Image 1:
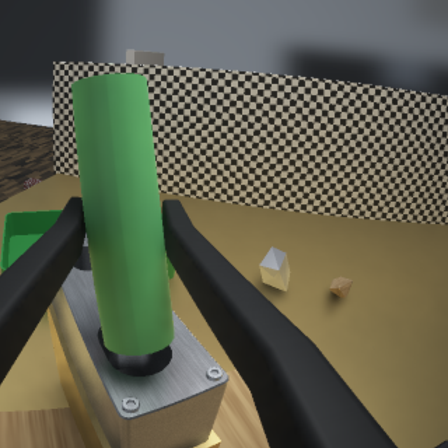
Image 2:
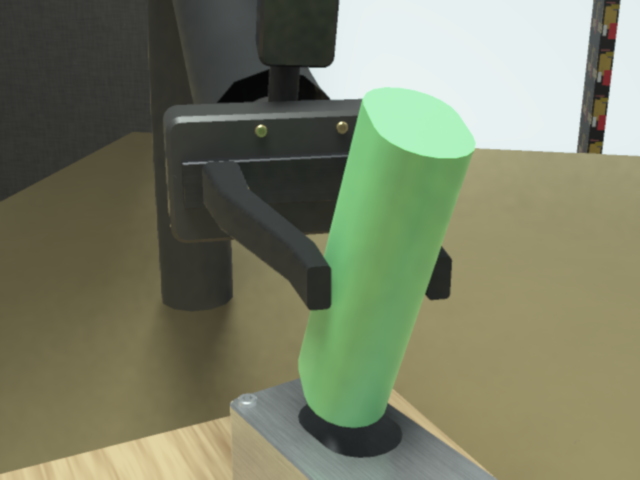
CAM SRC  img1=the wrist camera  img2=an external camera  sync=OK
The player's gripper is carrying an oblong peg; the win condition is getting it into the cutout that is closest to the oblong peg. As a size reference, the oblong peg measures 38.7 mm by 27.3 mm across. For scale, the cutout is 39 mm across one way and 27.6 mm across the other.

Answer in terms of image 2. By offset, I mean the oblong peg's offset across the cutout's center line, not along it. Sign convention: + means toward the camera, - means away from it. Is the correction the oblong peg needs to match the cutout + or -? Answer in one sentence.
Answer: The correction is +.

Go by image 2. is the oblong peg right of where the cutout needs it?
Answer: no

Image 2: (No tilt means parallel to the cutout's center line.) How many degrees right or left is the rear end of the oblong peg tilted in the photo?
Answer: 11° right.

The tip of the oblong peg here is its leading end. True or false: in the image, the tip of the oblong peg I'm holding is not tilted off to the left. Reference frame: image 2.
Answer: False

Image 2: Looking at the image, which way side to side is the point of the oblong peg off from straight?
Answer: Left

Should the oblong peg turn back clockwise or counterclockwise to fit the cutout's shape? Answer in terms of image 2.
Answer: counterclockwise

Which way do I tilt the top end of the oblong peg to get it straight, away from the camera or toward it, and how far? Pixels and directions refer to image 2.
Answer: Away from the camera, 15 degrees

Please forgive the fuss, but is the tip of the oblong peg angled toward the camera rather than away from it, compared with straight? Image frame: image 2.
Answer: No
